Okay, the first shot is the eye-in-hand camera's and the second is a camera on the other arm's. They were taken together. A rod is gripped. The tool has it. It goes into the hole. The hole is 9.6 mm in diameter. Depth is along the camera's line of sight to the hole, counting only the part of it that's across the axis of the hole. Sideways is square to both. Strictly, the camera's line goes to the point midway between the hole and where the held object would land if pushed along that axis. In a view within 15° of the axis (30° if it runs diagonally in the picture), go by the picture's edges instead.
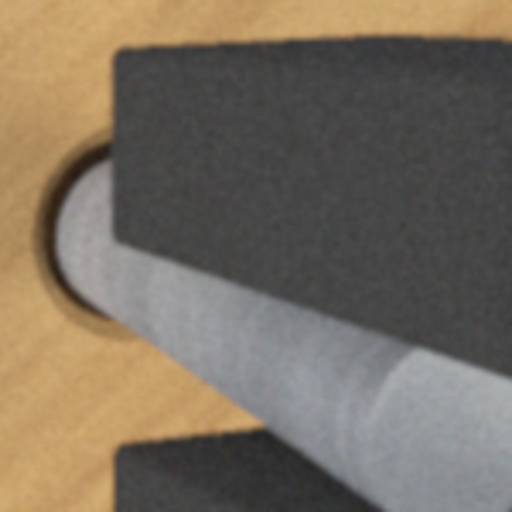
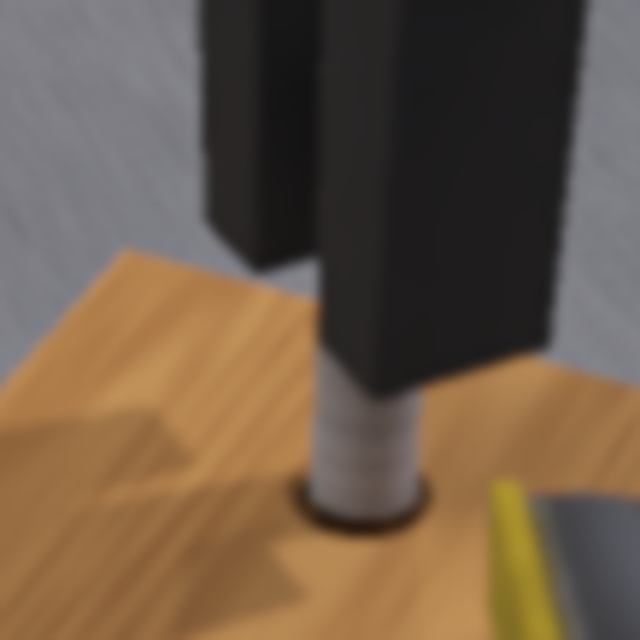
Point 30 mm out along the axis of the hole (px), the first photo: (412, 326)
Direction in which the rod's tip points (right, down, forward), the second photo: [0.02, 0.89, 0.46]
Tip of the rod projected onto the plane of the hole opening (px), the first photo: (128, 231)
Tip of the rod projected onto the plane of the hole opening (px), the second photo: (363, 493)
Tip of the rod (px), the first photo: (132, 232)
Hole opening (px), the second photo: (359, 494)
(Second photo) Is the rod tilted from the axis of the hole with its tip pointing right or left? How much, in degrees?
Left, 0.4 degrees
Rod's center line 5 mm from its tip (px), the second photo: (365, 432)
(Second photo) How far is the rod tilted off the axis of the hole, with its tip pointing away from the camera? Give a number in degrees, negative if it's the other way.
-5.3
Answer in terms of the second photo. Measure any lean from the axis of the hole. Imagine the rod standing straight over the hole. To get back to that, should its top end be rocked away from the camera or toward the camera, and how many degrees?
Toward the camera, 5.3 degrees.
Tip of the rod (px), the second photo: (363, 487)
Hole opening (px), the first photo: (133, 231)
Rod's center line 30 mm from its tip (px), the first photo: (377, 385)
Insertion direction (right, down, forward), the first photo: [-0.43, 0.05, 0.90]
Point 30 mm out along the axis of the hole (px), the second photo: (372, 164)
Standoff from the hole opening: 0.5 mm
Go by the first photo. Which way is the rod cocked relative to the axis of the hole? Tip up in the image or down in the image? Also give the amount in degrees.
Up, 5.2 degrees
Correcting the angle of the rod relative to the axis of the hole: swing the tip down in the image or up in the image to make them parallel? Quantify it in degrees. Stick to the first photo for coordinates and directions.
Down, 5.2 degrees
